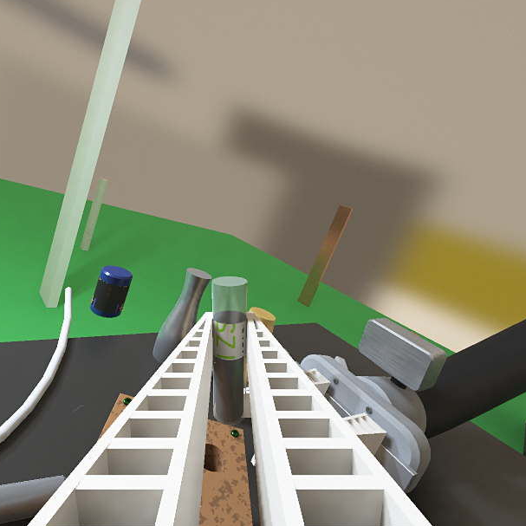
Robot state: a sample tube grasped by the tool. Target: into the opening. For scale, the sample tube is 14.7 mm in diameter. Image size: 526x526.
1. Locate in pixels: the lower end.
(229, 414)
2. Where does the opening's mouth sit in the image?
(211, 457)
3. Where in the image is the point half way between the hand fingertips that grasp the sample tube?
(229, 330)
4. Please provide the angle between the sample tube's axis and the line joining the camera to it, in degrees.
51
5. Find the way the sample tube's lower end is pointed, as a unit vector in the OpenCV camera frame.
[0.00, 0.98, 0.21]
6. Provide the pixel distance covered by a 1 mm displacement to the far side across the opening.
1.7
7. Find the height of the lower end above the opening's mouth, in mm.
24.6
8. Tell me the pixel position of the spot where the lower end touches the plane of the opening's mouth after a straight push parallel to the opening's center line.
(211, 457)
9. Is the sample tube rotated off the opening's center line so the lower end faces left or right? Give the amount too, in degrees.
20° right
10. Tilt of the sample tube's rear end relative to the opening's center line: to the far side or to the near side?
near side
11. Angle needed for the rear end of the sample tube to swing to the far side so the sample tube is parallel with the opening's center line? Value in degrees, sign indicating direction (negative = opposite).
6
